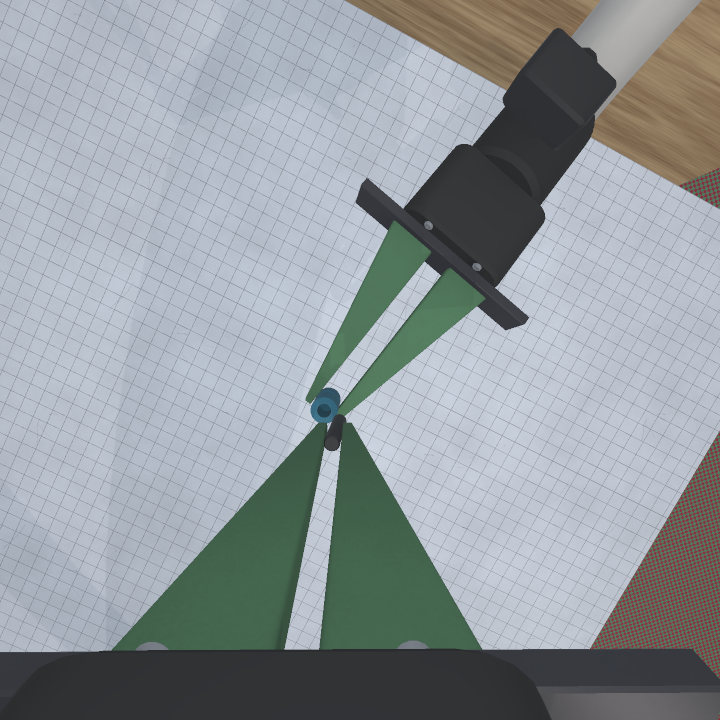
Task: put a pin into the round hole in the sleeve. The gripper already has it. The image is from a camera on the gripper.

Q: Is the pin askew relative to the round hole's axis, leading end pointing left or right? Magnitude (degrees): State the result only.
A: Right, 2°
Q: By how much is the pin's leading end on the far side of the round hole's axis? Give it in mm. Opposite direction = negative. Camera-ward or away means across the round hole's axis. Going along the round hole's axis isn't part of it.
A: 2
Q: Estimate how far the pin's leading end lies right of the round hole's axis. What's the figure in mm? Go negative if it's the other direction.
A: 8
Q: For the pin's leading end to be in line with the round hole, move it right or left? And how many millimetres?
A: Left, 8 mm
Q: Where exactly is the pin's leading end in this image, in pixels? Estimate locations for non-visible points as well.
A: (339, 420)
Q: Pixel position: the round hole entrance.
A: (324, 410)
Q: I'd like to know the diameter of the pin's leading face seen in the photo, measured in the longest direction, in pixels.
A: 12 px
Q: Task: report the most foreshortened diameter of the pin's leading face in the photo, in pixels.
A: 11 px
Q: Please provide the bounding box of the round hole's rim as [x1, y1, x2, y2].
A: [317, 403, 331, 417]
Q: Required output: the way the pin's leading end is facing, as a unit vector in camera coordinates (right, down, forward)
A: [0.05, -0.14, 0.99]
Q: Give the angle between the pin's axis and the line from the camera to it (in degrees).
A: 18°
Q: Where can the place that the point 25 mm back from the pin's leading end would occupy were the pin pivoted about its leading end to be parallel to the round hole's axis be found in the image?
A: (335, 438)
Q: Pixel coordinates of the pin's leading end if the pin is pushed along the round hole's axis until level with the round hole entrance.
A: (339, 419)
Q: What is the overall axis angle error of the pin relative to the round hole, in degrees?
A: 2°
